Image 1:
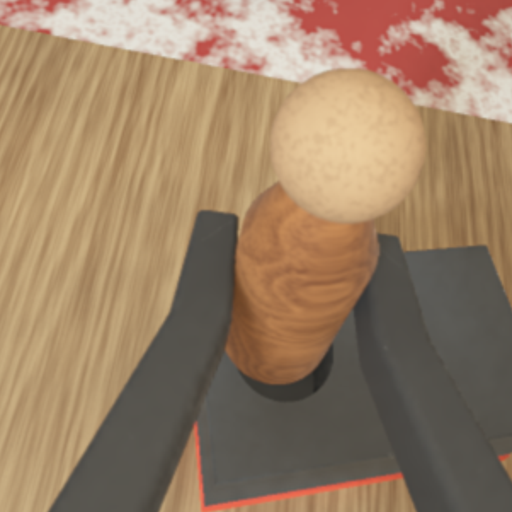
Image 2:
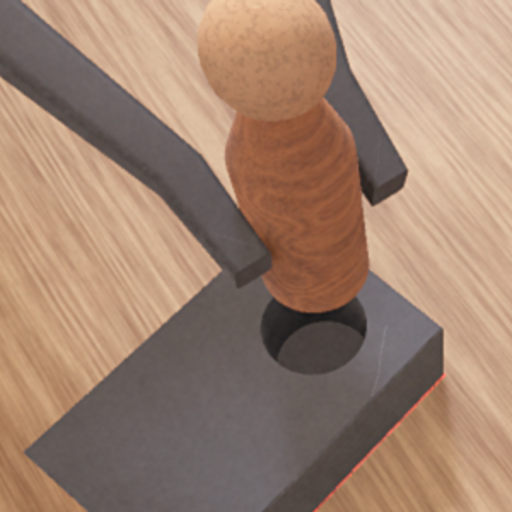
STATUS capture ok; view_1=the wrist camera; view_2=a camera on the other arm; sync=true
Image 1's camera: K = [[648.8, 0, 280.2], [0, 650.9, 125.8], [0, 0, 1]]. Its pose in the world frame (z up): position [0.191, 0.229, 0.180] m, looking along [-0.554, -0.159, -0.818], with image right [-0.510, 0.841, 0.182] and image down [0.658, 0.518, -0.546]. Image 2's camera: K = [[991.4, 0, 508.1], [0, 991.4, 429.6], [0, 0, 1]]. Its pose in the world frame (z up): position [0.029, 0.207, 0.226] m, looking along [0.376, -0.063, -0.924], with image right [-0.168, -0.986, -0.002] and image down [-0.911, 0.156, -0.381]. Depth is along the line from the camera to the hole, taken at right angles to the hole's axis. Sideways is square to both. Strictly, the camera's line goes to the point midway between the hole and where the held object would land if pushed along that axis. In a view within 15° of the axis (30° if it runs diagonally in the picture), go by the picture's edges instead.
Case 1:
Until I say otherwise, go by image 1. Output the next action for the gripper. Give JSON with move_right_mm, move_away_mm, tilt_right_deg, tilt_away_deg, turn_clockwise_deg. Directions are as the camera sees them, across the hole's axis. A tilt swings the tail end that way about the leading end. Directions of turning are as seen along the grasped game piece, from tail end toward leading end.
{"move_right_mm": 3.6, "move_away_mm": 4.5, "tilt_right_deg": 1, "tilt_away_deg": 0, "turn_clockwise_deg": 0}
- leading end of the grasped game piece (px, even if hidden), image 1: (274, 329)
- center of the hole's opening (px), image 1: (284, 348)
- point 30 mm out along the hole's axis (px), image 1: (310, 295)
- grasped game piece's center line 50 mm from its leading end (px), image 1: (324, 201)
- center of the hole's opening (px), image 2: (314, 326)
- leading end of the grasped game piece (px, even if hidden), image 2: (315, 265)
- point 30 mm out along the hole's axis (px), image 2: (294, 260)
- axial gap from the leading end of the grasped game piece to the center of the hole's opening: 18.3 mm
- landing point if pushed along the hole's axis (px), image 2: (325, 305)
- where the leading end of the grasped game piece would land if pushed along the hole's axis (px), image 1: (261, 358)
